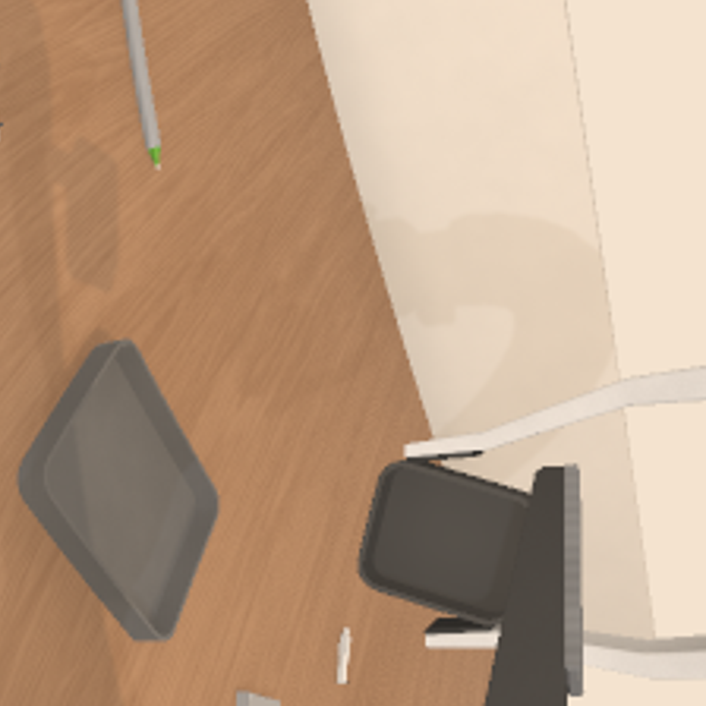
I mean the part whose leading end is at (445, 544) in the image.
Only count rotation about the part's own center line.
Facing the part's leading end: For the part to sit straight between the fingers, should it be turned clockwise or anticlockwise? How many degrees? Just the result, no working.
anticlockwise, 21°

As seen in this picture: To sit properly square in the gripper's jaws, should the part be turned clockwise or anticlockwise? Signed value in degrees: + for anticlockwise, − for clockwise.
21
